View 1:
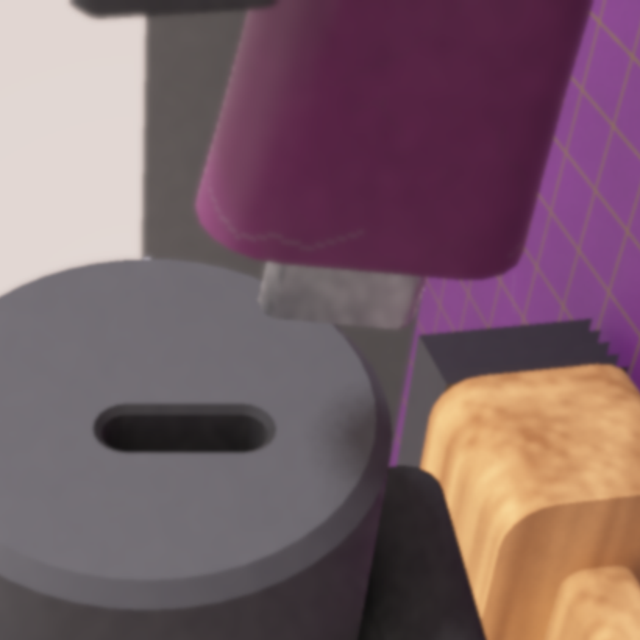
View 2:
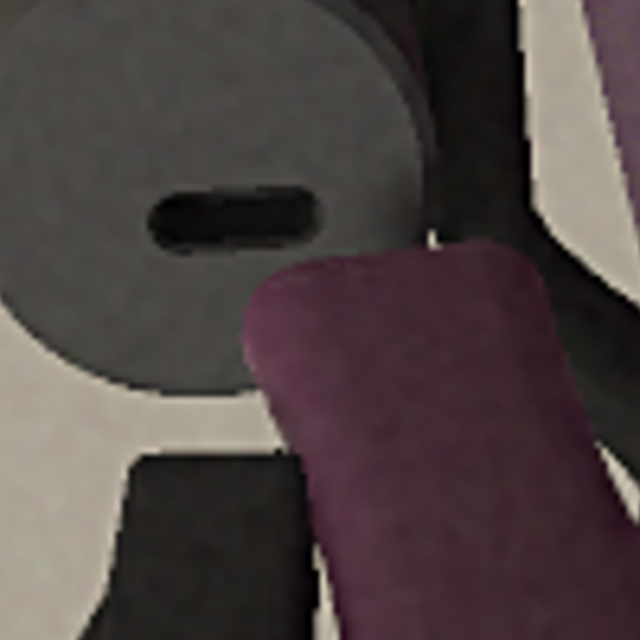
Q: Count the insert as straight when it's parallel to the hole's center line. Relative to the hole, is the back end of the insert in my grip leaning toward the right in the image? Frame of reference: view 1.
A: Yes
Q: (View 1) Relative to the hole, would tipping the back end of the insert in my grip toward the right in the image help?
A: No
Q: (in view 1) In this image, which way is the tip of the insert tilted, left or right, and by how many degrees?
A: Left, 6 degrees
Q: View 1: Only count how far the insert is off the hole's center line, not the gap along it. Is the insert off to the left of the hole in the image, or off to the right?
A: It's off to the right.
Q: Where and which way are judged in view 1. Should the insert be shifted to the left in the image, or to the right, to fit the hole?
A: It should be shifted to the left.
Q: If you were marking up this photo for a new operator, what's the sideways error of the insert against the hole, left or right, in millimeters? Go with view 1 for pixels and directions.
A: Right, 7.0 mm
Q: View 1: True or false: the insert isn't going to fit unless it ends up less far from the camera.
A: True
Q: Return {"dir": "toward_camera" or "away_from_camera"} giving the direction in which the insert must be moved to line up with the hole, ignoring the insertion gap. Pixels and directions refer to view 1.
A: {"dir": "toward_camera"}
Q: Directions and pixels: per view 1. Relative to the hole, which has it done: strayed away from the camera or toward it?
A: away
